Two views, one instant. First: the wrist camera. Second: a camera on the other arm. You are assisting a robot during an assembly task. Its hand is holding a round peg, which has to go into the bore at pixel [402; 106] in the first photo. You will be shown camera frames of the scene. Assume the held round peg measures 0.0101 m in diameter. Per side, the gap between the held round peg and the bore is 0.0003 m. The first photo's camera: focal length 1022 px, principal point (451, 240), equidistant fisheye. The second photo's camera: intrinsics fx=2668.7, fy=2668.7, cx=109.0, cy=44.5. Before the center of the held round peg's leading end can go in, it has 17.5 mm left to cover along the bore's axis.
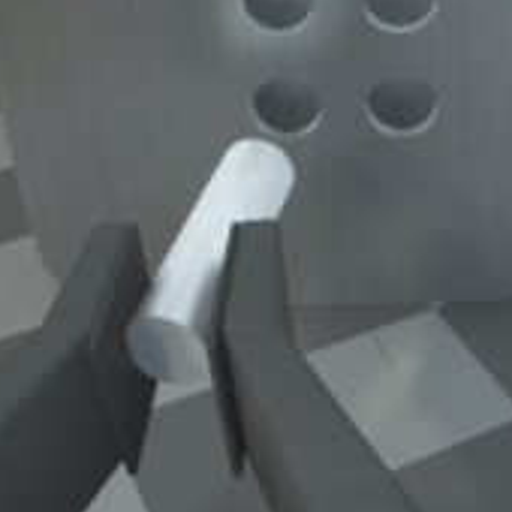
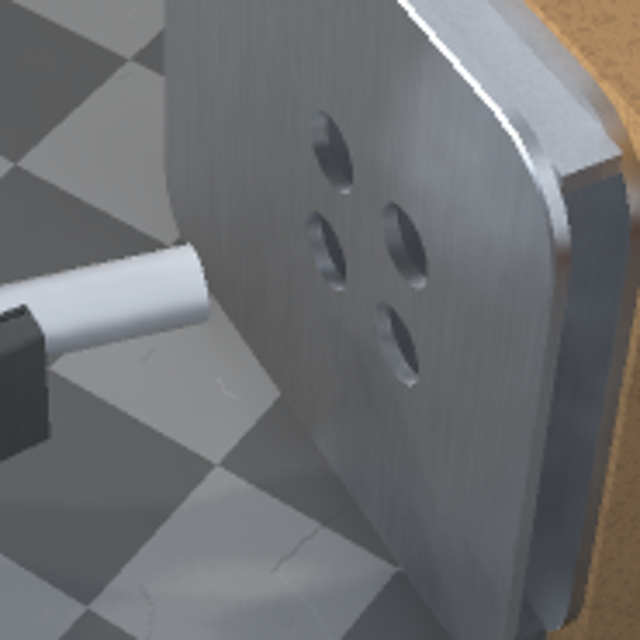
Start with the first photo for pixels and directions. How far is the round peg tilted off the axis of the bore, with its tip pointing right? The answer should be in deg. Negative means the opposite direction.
+10
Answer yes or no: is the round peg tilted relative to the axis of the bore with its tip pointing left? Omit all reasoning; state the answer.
no
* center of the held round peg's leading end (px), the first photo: (258, 170)
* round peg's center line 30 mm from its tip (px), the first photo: (187, 309)
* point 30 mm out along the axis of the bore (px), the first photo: (402, 221)
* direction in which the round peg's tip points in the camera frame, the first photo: [0.13, -0.59, 0.80]
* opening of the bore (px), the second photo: (395, 343)
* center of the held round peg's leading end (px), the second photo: (197, 283)
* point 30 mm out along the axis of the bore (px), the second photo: (179, 428)
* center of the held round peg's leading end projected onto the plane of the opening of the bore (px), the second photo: (317, 238)
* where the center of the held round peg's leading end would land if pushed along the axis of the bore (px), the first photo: (271, 109)
